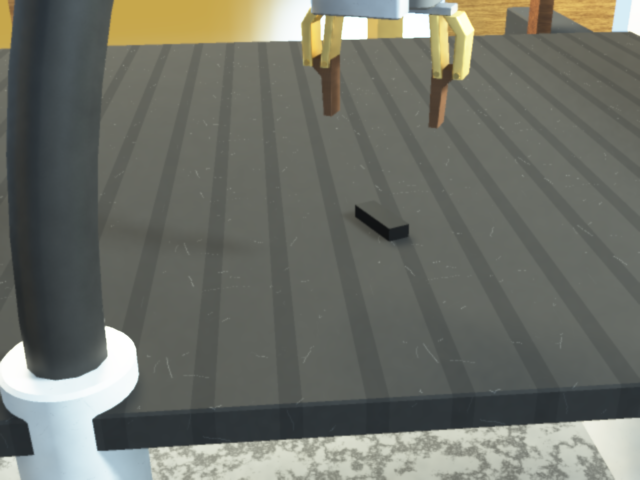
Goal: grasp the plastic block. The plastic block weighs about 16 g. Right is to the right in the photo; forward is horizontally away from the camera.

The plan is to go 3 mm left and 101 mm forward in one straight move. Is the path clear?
Yes.
